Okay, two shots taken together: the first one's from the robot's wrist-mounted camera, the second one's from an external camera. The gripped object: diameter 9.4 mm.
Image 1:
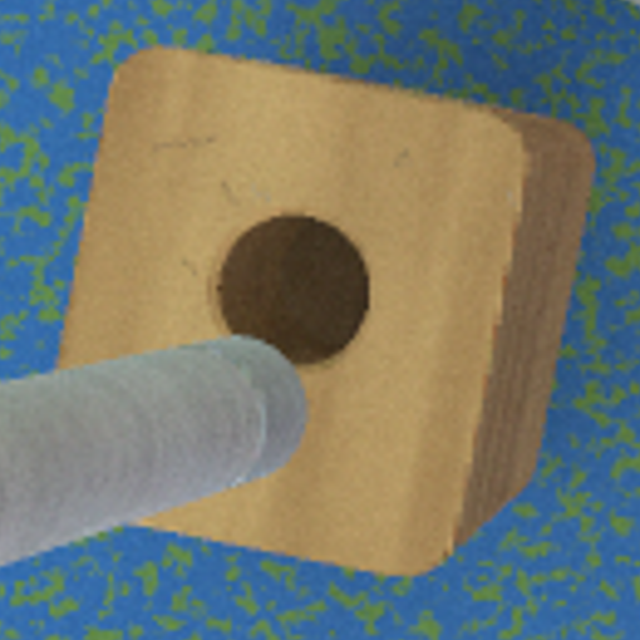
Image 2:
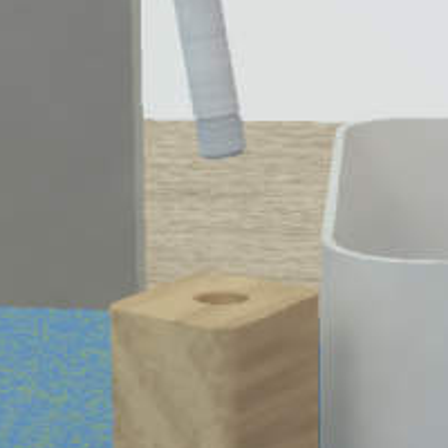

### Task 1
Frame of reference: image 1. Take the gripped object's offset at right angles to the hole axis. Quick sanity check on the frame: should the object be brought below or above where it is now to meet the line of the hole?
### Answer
Above

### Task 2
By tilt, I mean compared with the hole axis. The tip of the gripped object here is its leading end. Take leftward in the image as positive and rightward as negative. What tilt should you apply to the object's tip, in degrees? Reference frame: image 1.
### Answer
10°

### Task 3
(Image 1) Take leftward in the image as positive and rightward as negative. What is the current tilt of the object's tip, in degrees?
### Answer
-10°

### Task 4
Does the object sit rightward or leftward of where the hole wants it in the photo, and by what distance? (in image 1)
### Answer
Rightward, 3.5 mm
